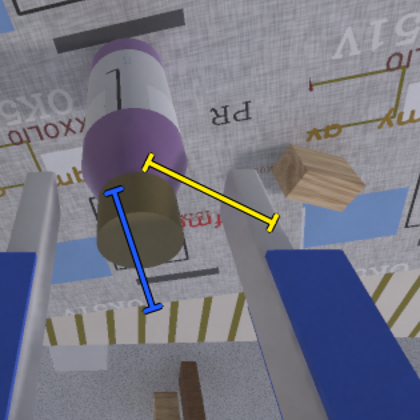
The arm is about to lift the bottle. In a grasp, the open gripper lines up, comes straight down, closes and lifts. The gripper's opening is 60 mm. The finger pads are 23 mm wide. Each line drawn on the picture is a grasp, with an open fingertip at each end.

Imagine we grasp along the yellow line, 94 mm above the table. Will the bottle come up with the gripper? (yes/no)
no
